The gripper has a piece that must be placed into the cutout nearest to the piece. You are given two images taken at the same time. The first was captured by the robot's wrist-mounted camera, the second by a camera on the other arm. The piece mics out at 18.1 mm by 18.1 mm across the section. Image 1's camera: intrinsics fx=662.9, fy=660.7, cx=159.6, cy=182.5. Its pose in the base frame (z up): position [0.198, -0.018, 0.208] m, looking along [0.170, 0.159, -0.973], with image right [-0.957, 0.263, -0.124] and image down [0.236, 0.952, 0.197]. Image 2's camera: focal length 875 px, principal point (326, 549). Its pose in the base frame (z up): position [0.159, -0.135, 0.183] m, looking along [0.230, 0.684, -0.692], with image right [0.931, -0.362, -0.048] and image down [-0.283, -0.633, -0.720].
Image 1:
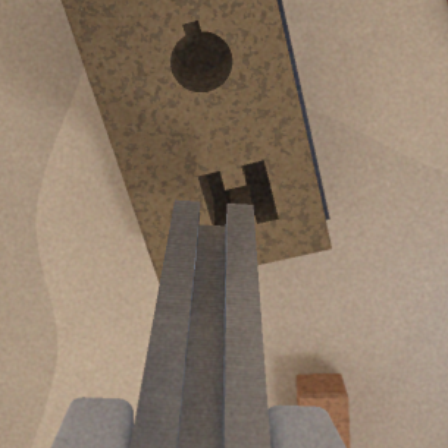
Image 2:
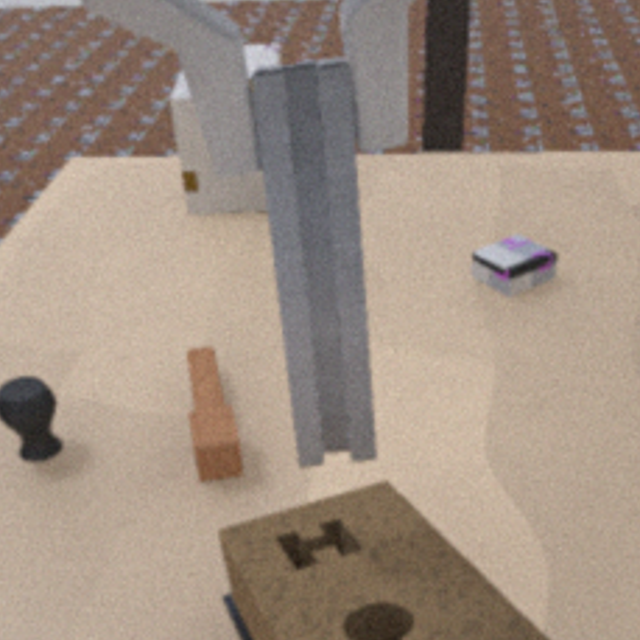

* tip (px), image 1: (211, 235)
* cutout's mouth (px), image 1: (238, 197)
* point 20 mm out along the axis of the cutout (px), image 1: (242, 232)
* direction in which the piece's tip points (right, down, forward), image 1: [0.10, -0.40, 0.91]
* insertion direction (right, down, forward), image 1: [0.06, -0.41, 0.91]
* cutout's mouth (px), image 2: (318, 543)
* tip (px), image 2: (336, 448)
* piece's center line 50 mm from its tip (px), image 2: (315, 230)
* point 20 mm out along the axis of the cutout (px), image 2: (307, 473)
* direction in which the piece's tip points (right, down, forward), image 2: [0.09, 0.85, 0.52]
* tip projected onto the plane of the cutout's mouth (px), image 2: (349, 544)
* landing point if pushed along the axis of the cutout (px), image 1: (210, 188)

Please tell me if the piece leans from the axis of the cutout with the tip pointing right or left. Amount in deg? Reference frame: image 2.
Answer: left, 2°

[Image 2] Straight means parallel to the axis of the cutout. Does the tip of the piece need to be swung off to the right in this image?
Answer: Yes.

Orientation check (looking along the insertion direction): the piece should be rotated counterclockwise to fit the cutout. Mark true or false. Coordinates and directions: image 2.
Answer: True

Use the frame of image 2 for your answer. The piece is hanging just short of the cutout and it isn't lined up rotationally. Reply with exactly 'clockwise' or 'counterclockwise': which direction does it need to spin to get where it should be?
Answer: counterclockwise

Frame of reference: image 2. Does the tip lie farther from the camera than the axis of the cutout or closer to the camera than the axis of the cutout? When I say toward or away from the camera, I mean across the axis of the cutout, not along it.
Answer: closer

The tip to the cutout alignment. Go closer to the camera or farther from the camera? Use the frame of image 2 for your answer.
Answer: farther

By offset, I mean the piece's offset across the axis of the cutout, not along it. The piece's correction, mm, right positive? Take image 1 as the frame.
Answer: 7.4 mm

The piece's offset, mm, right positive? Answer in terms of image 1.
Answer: -7.4 mm
